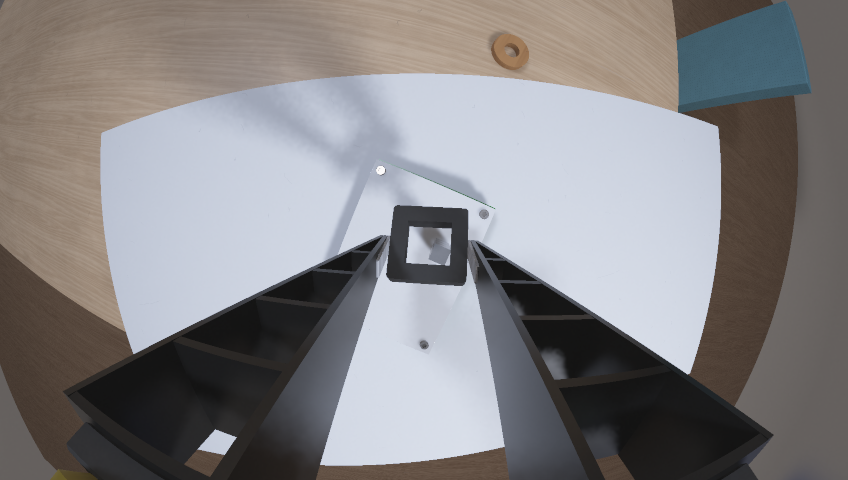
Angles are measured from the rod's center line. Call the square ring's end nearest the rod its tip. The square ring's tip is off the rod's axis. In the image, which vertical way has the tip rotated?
Down

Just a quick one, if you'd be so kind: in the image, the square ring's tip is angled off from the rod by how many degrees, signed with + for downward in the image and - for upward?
+24°

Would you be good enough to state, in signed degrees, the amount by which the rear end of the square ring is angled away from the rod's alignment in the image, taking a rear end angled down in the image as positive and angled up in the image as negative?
-24°

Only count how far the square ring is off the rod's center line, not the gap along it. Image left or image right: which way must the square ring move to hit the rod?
Image right

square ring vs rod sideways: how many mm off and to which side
4.8 mm, left

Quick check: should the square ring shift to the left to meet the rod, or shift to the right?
It should shift to the right.

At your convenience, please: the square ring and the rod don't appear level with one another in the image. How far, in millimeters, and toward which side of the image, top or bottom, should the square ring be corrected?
Toward the bottom, 4.5 mm

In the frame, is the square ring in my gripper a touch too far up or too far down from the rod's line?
up

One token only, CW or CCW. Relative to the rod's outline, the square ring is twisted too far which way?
CCW

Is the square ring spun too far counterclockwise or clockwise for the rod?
Counterclockwise

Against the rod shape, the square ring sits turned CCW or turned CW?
CCW
